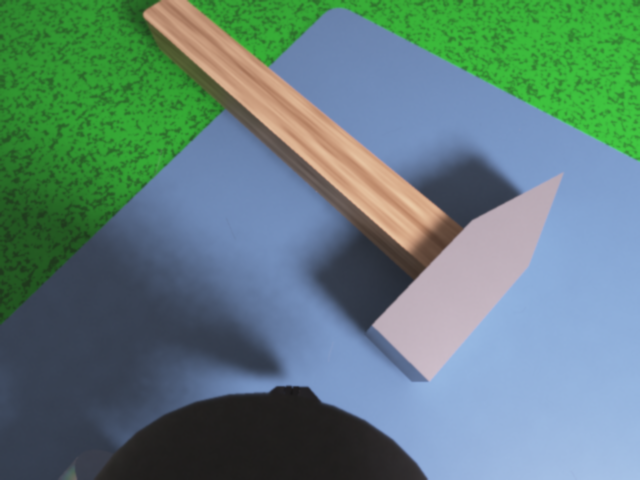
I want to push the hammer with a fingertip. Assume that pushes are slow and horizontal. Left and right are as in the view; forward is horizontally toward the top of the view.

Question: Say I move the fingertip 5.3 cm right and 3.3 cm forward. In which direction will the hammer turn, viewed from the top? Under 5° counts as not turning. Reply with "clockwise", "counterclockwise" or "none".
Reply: counterclockwise

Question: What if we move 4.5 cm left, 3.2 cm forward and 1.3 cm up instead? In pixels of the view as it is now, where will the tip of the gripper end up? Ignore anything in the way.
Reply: (164, 295)

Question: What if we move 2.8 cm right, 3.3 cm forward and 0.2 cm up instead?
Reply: (369, 297)

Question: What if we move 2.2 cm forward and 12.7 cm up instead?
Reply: (147, 17)

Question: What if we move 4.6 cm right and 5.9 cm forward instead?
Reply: (410, 235)
